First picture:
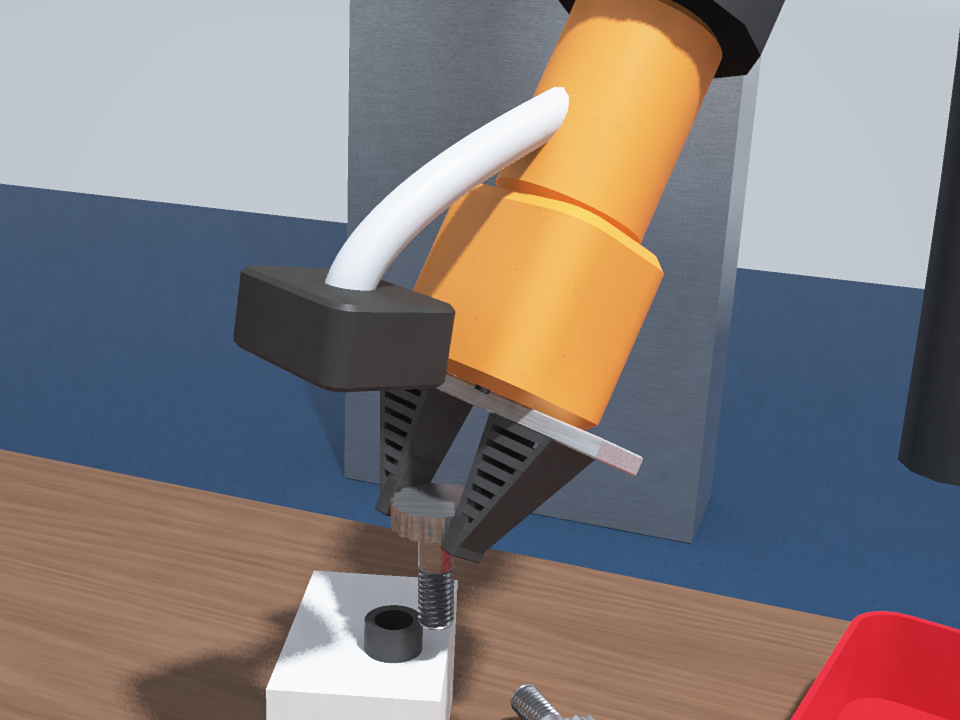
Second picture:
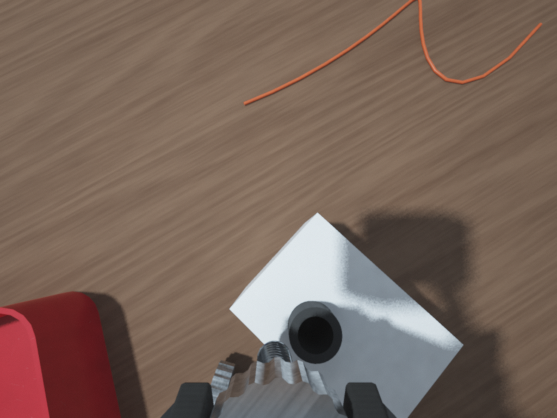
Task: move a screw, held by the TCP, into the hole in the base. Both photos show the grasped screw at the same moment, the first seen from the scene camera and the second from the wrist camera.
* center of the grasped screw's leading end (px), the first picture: [436, 622]
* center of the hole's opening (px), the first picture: [393, 619]
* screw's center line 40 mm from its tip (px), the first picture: [436, 508]
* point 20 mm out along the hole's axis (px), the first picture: [395, 565]
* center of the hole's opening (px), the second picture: [315, 335]
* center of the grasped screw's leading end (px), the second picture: [274, 357]
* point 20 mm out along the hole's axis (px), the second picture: [326, 360]
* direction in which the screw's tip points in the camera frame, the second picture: [-0.04, 0.15, 0.99]
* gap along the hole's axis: 0.0043 m
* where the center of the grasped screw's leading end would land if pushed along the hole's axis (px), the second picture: [274, 352]
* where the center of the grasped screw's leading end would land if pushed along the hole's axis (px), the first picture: [435, 633]

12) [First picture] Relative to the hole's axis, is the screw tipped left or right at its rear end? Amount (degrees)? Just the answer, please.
left, 1.9 degrees

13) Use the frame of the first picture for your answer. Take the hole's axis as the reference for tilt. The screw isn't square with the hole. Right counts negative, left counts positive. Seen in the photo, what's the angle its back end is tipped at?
1.9°

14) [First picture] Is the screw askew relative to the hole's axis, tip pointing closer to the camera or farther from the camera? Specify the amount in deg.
closer, 1.2 degrees

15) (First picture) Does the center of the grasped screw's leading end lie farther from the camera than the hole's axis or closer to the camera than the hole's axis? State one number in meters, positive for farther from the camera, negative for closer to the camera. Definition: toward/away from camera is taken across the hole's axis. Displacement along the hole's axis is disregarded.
-0.0083

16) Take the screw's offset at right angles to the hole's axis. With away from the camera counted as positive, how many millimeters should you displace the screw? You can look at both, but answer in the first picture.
8.3 mm

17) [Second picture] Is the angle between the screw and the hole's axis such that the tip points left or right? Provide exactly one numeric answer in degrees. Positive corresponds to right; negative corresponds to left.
-2.2
